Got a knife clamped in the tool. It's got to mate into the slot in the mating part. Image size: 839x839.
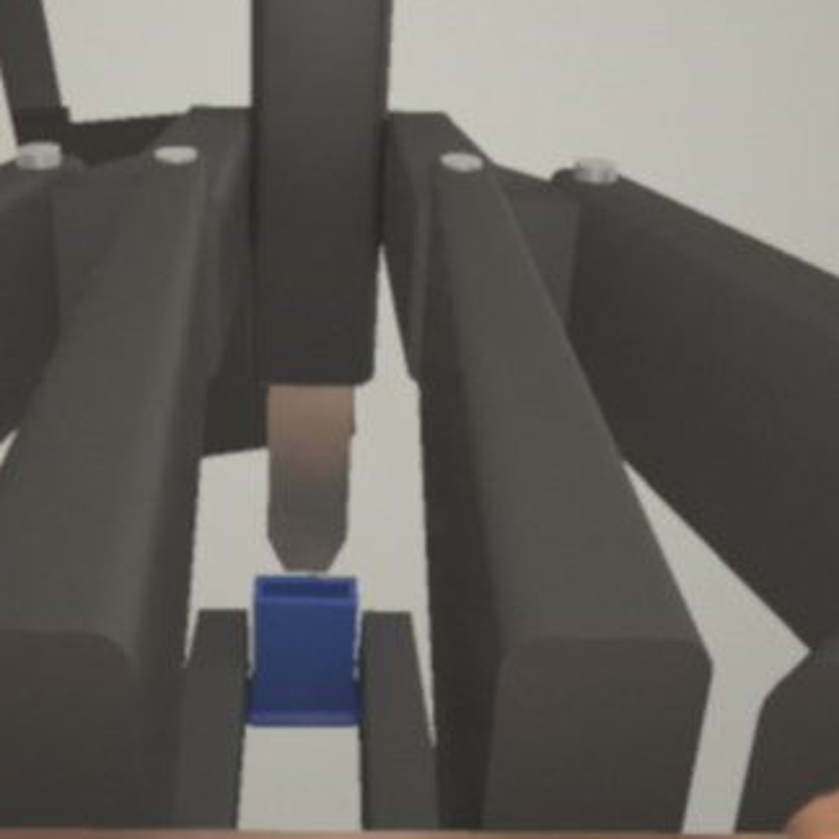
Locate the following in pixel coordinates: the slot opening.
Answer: (305, 589)
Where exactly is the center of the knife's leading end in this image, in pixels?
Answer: (306, 571)
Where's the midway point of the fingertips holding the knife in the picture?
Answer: (317, 175)
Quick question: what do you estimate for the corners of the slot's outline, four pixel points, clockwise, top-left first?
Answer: (262, 581), (349, 582), (350, 598), (260, 596)
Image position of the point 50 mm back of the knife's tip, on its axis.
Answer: (312, 327)
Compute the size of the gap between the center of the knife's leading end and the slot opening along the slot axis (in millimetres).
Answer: 4.2 mm
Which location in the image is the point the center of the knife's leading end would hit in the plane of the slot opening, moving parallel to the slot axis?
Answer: (305, 589)
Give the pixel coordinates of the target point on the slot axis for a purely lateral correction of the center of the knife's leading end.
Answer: (306, 571)
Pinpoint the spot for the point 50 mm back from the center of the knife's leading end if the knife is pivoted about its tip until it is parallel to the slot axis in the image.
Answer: (312, 327)
